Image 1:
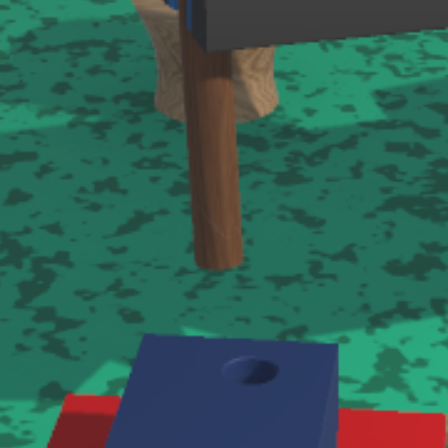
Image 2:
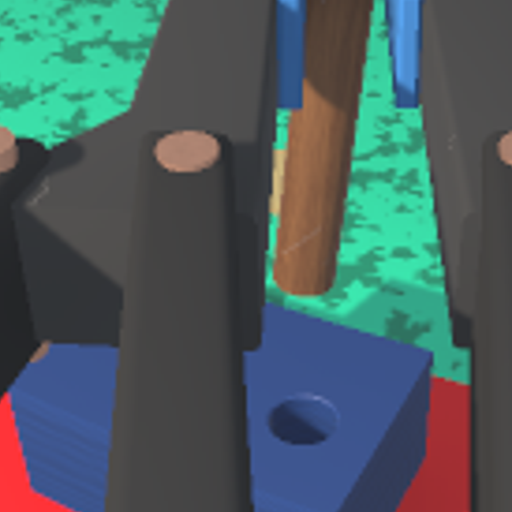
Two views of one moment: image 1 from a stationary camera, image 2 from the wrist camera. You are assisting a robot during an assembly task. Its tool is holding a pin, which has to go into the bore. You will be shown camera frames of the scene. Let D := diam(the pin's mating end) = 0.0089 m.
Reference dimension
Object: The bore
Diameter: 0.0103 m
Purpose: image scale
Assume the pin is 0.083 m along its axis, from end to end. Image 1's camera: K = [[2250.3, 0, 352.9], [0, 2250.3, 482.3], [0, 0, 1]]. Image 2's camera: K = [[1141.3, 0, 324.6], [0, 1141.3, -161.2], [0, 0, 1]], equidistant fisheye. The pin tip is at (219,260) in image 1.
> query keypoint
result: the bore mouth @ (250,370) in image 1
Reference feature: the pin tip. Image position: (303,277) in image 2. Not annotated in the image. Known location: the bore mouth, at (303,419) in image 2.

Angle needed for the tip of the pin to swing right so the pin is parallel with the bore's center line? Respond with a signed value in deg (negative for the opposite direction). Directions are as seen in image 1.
-2
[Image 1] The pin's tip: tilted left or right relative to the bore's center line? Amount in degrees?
2° right
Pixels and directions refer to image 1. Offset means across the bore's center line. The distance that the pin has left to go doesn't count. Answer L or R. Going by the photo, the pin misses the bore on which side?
L
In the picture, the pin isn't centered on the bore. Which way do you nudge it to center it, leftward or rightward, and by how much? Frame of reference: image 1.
Rightward, 5 mm
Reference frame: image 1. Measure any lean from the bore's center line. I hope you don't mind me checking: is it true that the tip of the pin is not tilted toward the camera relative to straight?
No
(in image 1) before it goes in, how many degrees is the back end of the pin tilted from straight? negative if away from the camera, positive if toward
-6°
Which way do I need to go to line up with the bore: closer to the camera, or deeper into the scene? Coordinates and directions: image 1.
Deeper into the scene.
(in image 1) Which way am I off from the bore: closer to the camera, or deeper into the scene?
Closer to the camera.
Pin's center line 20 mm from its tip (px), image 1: (212,156)
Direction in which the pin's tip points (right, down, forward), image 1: [0.03, 0.89, 0.45]
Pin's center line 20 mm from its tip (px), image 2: (317,163)
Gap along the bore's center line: 24 mm
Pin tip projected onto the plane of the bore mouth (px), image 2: (305,393)
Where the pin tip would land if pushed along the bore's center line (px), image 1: (221,374)
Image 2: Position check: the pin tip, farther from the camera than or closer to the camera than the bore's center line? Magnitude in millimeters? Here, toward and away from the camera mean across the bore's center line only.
6 mm farther
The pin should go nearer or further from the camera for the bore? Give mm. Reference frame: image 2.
Nearer, 6 mm.
